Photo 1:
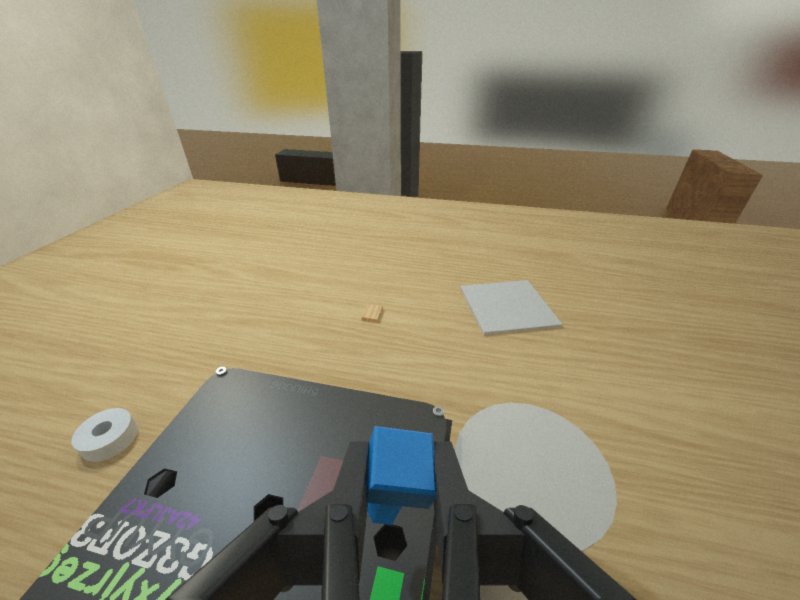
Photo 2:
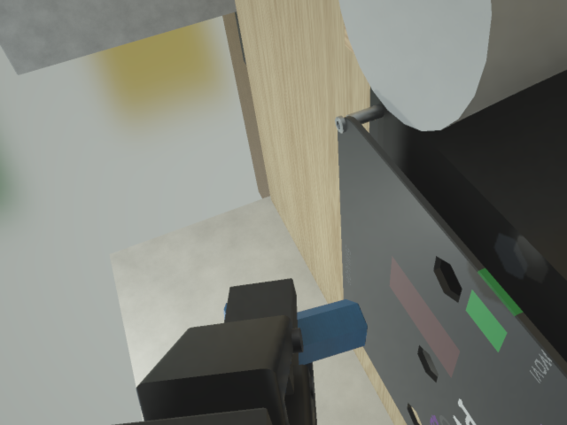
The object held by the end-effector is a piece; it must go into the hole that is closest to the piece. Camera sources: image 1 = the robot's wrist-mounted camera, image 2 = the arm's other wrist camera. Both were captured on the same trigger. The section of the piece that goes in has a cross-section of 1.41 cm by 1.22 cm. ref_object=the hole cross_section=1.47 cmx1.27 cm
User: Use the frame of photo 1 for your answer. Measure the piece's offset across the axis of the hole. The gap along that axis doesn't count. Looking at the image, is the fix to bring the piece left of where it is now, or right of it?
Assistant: The fix is to bring it right.
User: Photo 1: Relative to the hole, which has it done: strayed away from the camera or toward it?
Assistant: away
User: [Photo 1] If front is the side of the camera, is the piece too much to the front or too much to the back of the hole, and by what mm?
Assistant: Too much to the back, 0.7 mm.
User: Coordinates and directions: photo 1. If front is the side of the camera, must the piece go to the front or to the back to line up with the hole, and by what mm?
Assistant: To the front, 0.7 mm.
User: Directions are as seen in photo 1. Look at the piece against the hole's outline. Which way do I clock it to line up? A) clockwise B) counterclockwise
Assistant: A
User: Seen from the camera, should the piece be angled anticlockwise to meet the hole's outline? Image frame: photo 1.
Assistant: No
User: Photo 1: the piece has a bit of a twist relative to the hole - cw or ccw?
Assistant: ccw
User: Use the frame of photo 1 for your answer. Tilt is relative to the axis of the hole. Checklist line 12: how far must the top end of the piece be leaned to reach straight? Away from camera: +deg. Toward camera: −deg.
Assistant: 4°
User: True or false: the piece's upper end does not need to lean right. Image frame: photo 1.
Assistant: true
